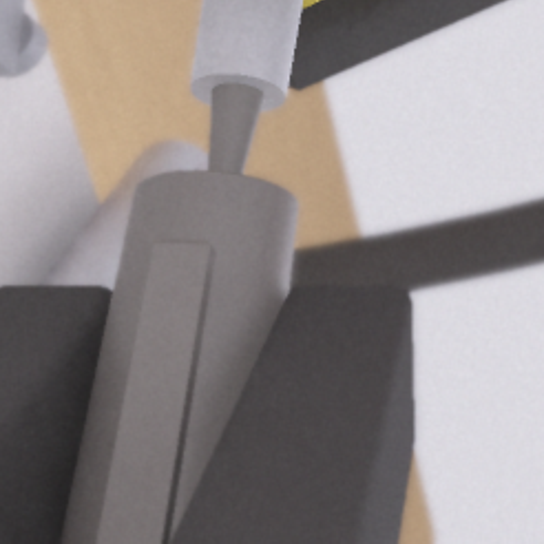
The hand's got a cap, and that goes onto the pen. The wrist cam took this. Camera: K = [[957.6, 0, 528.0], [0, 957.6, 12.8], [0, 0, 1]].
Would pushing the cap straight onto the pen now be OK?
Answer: Yes. It's lined up and straight, so slide it straight on.
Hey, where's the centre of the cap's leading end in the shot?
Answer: (218, 196)
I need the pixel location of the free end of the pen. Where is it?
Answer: (223, 182)
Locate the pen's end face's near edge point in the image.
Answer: (224, 176)
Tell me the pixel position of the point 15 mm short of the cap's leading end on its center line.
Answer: (192, 355)
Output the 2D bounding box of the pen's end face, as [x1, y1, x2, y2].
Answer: [207, 176, 240, 187]
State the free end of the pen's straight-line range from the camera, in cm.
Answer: 10.2 cm
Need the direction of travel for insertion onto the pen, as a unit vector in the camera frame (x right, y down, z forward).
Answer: [0.00, -0.87, 0.50]
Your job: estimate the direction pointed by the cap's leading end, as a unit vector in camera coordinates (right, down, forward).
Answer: [0.00, -0.87, 0.50]
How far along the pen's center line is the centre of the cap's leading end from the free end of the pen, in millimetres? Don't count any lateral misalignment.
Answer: 2 mm
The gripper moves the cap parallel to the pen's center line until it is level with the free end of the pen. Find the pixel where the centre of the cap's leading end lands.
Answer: (221, 181)
